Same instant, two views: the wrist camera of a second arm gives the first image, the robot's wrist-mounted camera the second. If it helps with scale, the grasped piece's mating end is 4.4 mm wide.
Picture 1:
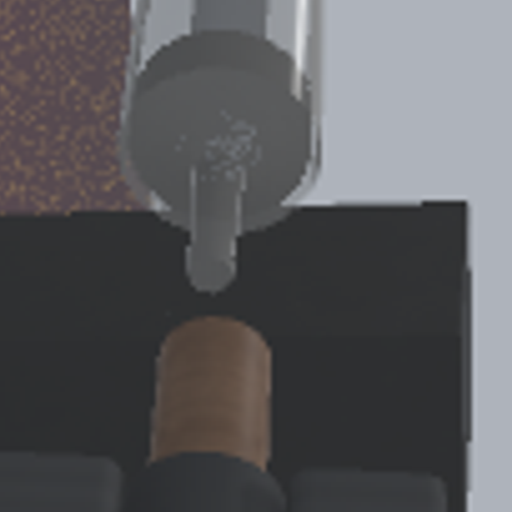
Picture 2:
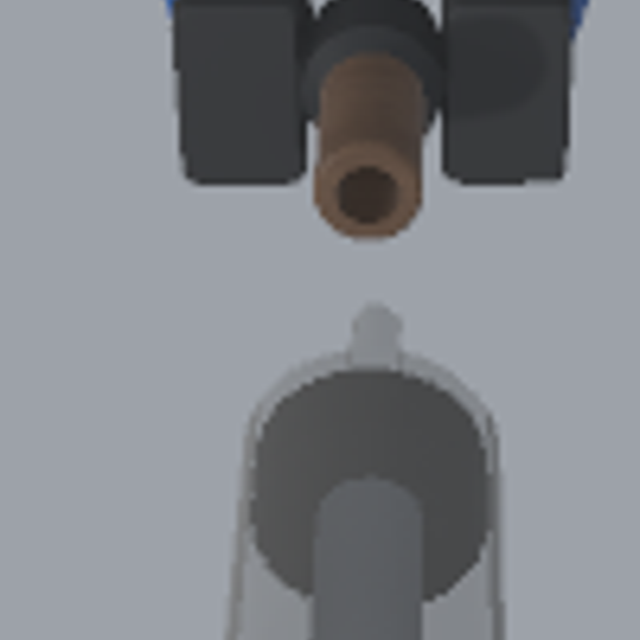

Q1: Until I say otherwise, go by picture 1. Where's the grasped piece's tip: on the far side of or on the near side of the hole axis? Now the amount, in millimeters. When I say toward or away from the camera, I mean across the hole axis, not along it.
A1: 3.1 mm to the far side
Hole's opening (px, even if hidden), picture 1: [215, 355]
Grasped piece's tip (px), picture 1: [210, 275]
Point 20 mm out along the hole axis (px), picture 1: [226, 189]
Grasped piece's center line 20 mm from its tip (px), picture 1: [221, 126]
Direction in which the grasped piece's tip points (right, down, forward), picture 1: [-0.06, 0.73, -0.68]
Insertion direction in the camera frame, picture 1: [-0.06, 0.73, -0.68]
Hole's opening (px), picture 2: [368, 195]
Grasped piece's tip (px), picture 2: [376, 325]
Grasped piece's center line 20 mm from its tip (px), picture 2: [370, 493]
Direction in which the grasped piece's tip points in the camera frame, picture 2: [0.02, -0.72, 0.69]
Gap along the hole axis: 12.7 mm
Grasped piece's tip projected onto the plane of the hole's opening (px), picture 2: [379, 231]
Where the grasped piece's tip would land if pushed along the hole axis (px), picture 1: [202, 385]
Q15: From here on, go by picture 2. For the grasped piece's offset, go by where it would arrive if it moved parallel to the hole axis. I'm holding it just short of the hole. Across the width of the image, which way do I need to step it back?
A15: To the left.
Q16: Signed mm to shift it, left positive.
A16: 1.0 mm
